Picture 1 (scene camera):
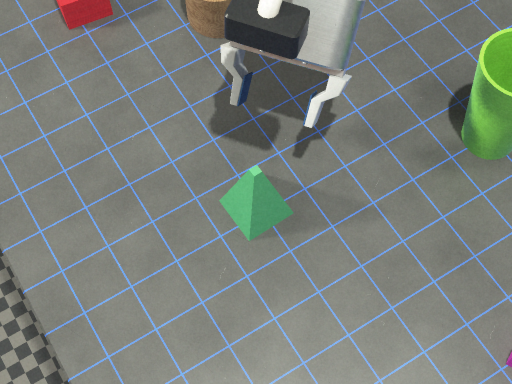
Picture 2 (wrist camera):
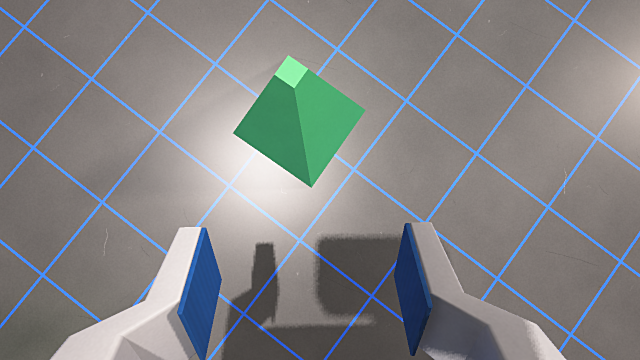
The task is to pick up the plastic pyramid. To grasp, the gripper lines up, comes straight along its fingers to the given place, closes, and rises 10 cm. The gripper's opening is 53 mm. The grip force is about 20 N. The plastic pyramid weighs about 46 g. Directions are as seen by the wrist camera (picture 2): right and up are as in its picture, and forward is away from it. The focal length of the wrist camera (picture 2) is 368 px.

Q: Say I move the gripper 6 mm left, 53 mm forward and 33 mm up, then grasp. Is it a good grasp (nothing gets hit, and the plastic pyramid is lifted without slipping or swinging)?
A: No

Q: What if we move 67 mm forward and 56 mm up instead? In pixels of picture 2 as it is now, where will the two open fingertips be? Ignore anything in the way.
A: (255, 107) and (368, 105)

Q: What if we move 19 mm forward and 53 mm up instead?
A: (230, 87) and (386, 85)
